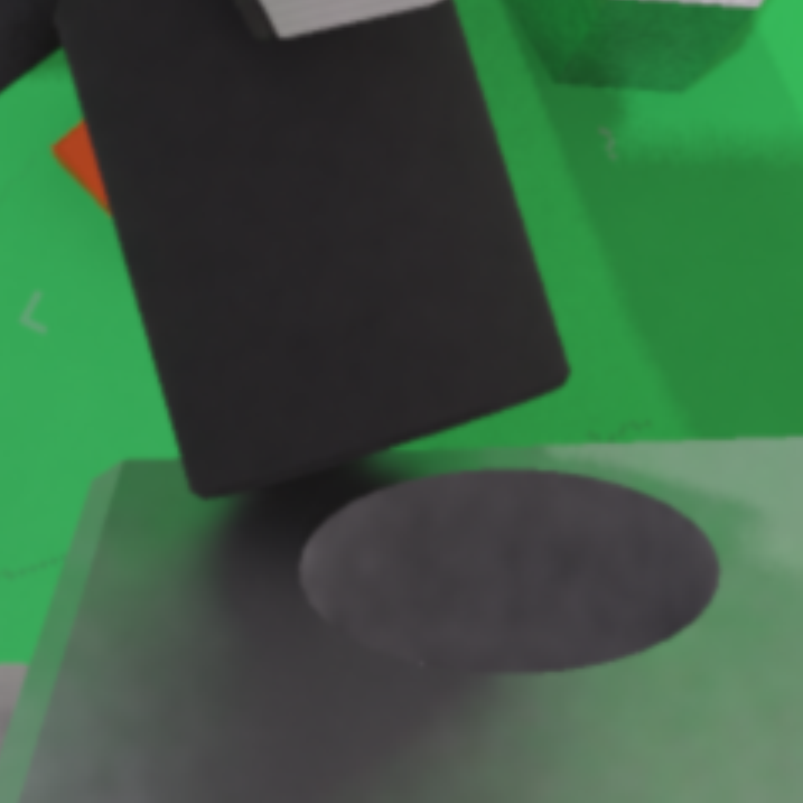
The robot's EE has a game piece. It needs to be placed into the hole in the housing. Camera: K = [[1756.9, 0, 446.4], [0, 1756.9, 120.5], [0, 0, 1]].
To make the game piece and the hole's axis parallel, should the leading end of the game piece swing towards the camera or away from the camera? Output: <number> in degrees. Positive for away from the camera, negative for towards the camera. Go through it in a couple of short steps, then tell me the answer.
If it were straight, the game piece would be seen about 66° from end-on
It's seen about 87° from end-on
Its tail end leans 87 - 66 = 21° away from the camera, so its leading end points towards the camera
=> 21
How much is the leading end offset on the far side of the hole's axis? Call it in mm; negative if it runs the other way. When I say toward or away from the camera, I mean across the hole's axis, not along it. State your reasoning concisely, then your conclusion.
Leading end at [385, 440], hole at [509, 559]
Gap along the axis ≈ 4.2 mm
Pushed straight in, it lands at [387, 519]
Its miss has a component of 41.9 px away from the camera
Scale that way ≈ 9.79 px/mm
Offset = 41.9 / 9.79 = 4.3 mm
=> 4.3
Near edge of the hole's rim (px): [519, 674]
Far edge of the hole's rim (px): [501, 468]
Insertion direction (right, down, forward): [0.01, 0.97, 0.24]
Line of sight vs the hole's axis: 62°
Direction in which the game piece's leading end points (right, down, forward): [0.30, 0.95, -0.12]
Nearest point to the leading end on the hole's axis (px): [508, 477]
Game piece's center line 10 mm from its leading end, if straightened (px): [380, 247]
